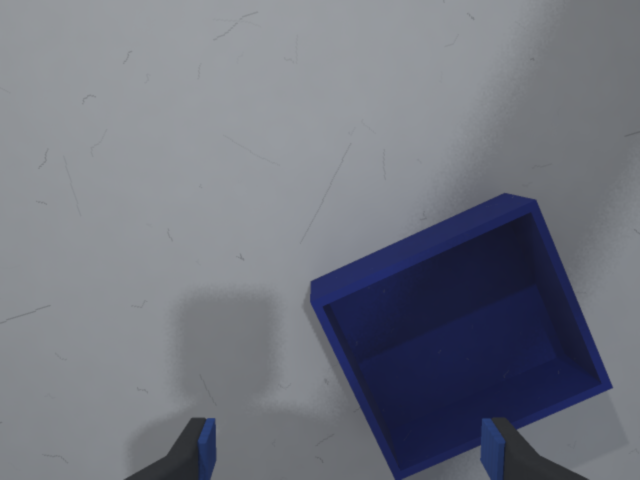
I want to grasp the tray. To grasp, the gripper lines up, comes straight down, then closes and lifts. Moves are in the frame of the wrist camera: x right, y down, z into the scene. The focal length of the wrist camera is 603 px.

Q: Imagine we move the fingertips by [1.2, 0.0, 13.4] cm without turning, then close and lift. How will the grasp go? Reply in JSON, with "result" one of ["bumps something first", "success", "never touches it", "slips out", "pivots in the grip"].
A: {"result": "success"}
